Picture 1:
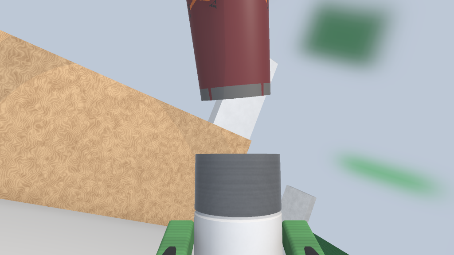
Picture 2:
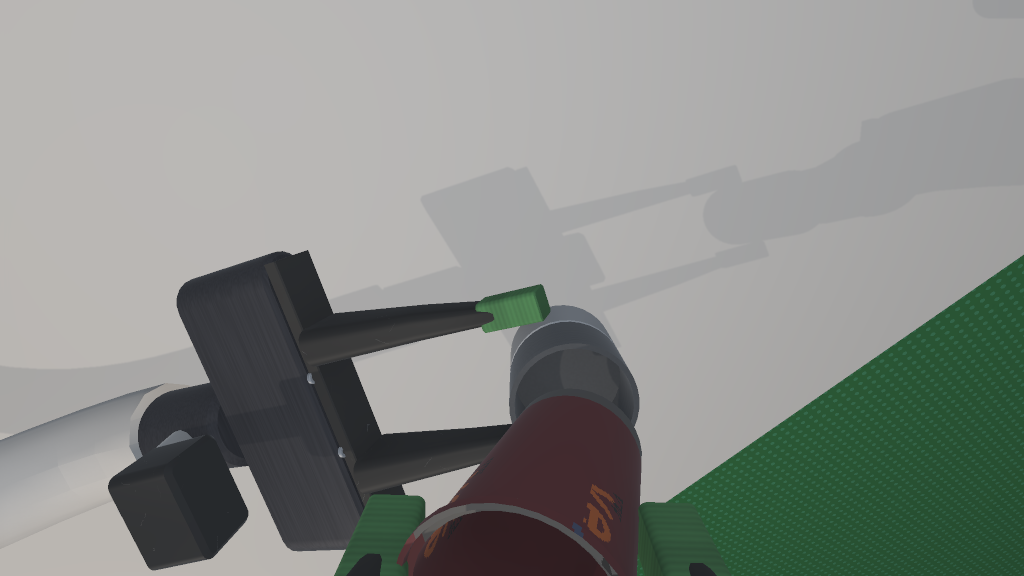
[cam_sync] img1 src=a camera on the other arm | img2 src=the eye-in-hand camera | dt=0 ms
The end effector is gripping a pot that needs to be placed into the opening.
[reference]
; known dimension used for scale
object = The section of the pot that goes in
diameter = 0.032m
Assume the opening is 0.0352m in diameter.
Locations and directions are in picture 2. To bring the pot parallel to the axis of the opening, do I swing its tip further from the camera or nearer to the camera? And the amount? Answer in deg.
nearer, 4°
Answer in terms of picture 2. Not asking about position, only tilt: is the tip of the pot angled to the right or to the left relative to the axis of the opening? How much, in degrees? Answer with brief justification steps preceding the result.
Tip at (575,449)
30 mm back along its center line: (548,521)
If it were straight, that would be at (592,526)
The difference has a component of 41.7 px to the left
At about 5.12 px/mm, that's 41.7 / 5.12 = 8.1 mm
Its rear end leans asin(8.1 / 30) = 16° that way, so its tip points to the right
=> right, 16°
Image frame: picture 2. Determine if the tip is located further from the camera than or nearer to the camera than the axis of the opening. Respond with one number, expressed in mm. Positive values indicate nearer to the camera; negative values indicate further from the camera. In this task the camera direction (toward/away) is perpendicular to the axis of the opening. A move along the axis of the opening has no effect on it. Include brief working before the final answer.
Picture 2: tip at (575,449), opening at (574,405)
Picture 1: tip at (235,97), opening at (237,154)
Let g be the gap along the axis, d the offset away from picture 2's camera, and s the offset to the right in picture 2
s ≈ -2.3 mm
In picture 2 it looks 10.4 mm out along the axis: 0.42 g + 0.91 d + 0.01 s = 10.4
In picture 1 it looks 26.3 mm out along the axis: 1.0 g - 0.02 s = 26.3
Solving: g = 26.3 mm, d = -0.7 mm
=> 0.7
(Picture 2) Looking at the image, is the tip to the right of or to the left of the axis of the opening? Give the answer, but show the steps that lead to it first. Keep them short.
Tip at (575,449), opening at (574,405)
Gap along the axis ≈ 26.3 mm
Pushed straight in, it lands at (566,405)
Its miss has a component of 7.7 px to the left
Scale that way ≈ 3.4 px/mm
Offset = 7.7 / 3.4 = 2.3 mm
=> left
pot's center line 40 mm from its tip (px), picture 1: (227,6)
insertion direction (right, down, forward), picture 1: [0.00, 0.99, -0.13]
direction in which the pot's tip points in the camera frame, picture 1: [0.09, 0.99, 0.14]
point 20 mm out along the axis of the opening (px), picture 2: (582,437)
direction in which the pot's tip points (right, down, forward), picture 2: [0.29, -0.19, 0.94]
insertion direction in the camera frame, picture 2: [0.01, -0.21, 0.98]
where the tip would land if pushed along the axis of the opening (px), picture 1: (235,154)
